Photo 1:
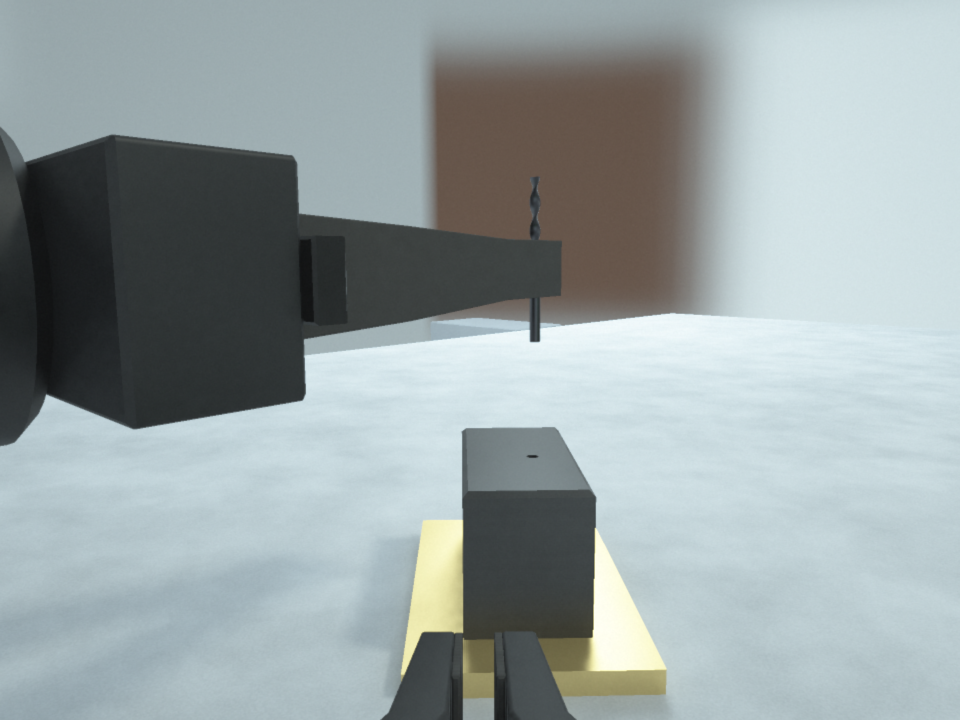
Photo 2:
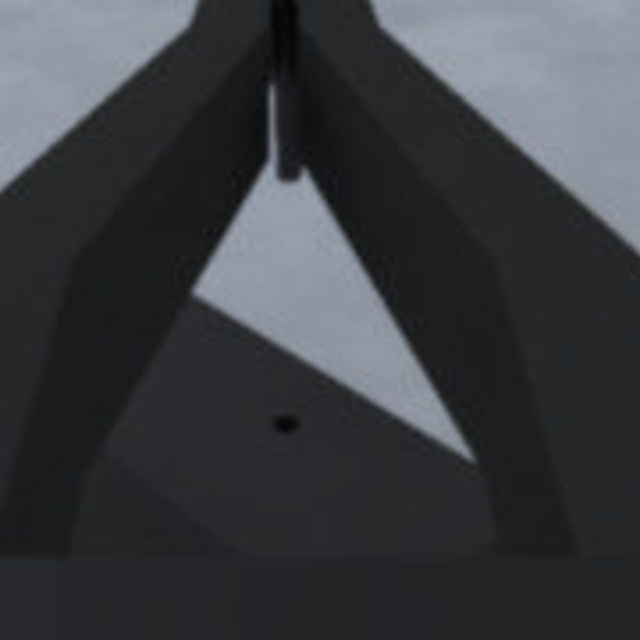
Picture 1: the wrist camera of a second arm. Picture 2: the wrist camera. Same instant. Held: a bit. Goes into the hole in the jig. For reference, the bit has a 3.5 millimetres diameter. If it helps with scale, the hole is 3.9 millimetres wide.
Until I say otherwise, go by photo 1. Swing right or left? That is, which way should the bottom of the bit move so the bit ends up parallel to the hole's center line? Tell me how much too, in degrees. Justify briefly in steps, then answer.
Bottom at [534, 342]
50 mm back along its center line: [535, 179]
If it were straight, that would be at [535, 178]
The difference has a component of 0.9 px left
At about 3.29 px/mm, that's 0.9 / 3.29 = 0.3 mm
Its top leans asin(0.3 / 50) = 0° that way
Answer: 0°
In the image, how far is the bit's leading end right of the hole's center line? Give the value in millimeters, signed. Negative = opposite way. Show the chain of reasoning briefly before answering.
Bottom at [534, 342], hole at [532, 456]
Gap along the axis ≈ 36.9 mm
Pushed straight in, it lands at [534, 456]
Its miss has a component of 1.7 px right
Scale that way ≈ 3.13 px/mm
Offset = 1.7 / 3.13 = 0.5 mm
Answer: 0.5
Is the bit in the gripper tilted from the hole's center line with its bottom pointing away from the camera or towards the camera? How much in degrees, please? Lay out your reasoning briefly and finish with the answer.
If it were straight, the bit would be seen about 83° from end-on
It's seen about 86° from end-on
Its top leans 86 - 83 = 3° away from the camera, so its bottom points towards the camera
Answer: 3° towards
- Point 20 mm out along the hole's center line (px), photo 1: [532, 395]
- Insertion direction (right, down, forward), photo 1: [0.00, 0.99, 0.14]
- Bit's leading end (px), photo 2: [289, 179]
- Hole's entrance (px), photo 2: [285, 424]
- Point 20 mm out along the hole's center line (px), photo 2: [285, 294]
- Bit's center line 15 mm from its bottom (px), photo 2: [285, 71]
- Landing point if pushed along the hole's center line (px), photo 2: [289, 423]
